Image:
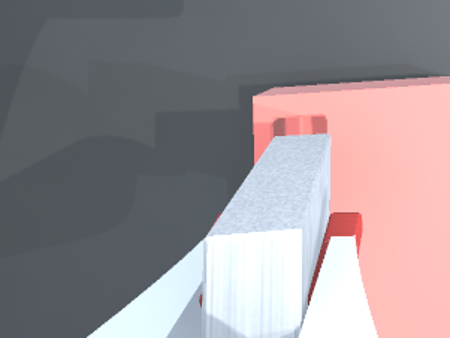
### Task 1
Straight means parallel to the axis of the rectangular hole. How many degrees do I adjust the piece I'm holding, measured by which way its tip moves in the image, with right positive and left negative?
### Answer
9.6°
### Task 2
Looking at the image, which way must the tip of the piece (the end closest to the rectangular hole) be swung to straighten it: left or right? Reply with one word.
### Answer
right
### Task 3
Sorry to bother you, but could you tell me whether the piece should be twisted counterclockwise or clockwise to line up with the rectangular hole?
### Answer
Counterclockwise
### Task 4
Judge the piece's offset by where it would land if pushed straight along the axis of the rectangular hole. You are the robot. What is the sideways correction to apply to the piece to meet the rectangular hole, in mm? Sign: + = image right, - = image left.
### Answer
-5.2 mm
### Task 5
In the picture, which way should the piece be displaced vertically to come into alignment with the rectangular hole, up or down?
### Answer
Up
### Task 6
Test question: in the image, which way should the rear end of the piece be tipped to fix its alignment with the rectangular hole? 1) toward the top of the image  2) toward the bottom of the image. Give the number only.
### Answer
1
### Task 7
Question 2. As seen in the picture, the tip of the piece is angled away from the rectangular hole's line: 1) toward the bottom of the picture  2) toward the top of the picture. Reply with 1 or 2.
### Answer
2
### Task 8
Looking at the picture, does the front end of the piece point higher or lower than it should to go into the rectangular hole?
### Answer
higher
